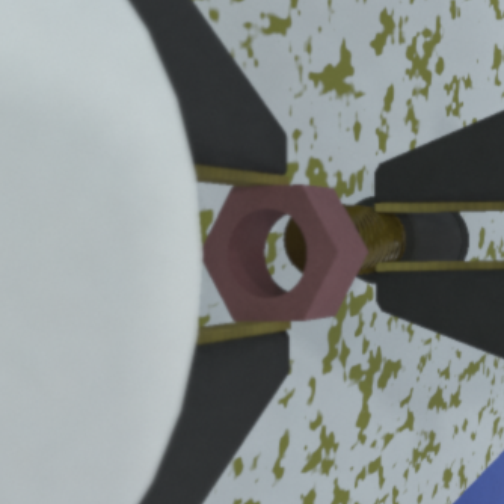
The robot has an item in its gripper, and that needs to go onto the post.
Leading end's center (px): (302, 252)
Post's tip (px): (315, 239)
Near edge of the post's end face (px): (348, 239)
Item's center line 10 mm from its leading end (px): (267, 253)
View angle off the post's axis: 28.0°
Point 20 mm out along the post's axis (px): (244, 238)
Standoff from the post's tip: 4 mm
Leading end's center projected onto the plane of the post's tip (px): (315, 252)
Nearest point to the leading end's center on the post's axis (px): (302, 239)
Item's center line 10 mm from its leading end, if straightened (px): (267, 253)
